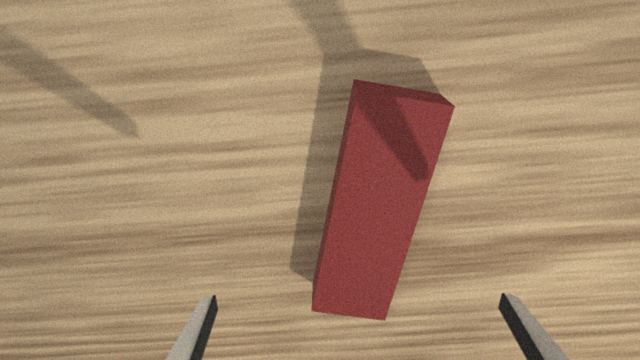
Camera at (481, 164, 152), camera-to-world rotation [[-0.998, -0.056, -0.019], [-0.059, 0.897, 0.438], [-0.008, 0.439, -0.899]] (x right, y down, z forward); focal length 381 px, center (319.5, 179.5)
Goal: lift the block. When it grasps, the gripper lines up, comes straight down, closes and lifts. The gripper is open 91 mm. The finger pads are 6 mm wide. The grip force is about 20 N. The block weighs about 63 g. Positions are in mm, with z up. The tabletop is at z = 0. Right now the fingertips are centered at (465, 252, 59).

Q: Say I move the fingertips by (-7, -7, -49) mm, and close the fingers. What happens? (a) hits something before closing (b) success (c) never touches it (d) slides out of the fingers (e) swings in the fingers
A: b

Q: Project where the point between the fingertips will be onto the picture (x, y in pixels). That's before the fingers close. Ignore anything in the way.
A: (366, 206)
